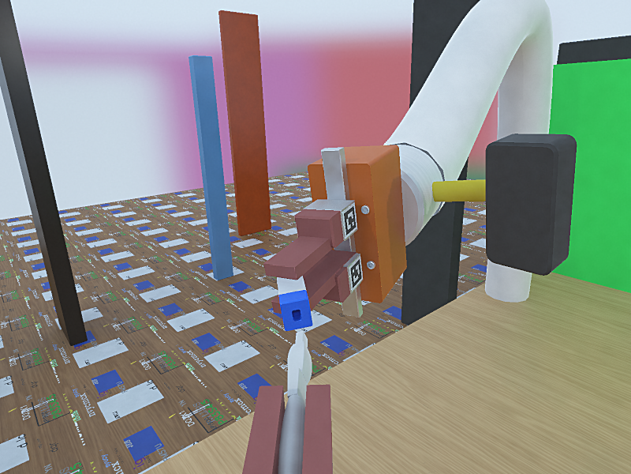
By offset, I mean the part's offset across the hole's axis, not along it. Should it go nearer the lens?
No
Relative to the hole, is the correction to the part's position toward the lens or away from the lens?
Away from the lens
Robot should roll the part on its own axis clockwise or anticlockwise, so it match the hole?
clockwise
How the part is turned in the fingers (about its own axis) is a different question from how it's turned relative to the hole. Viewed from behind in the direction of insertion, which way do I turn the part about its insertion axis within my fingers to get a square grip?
Clockwise
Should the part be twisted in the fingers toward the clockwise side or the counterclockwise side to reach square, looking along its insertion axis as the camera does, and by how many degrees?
the clockwise side, 19 degrees
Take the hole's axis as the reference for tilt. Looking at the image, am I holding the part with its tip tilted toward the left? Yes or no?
No
